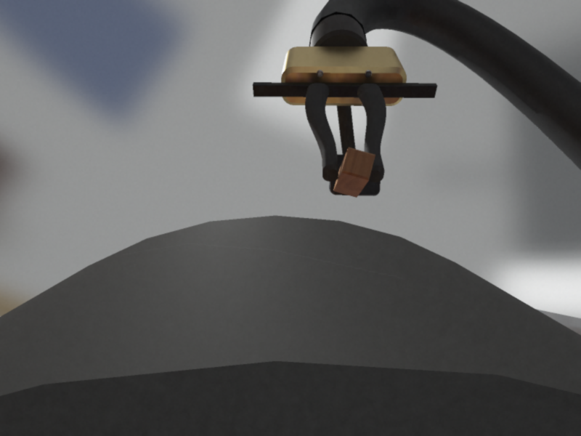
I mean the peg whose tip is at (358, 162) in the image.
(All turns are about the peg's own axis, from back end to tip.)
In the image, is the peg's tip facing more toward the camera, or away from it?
Toward

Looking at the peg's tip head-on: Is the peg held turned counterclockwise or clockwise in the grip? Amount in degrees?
14 deg clockwise

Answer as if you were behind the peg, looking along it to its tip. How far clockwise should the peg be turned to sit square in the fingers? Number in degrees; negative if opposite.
14
